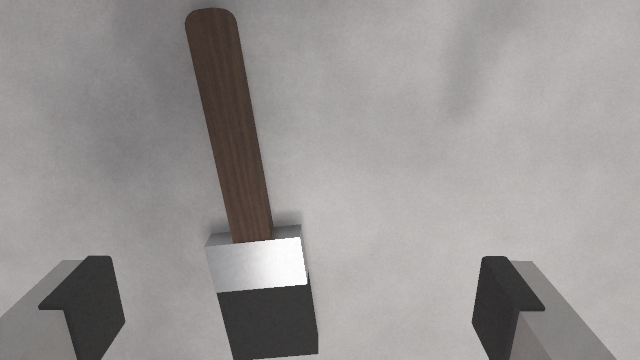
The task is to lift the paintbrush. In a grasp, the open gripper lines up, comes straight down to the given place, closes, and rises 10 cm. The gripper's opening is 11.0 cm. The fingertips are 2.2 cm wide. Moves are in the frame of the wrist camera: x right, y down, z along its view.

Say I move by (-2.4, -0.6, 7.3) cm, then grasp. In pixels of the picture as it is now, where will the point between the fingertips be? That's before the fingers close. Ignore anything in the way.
(255, 238)

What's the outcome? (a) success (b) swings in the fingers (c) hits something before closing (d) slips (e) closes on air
a

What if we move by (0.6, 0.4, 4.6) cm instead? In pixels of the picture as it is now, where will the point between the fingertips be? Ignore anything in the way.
(317, 271)

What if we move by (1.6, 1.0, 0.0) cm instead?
(348, 323)
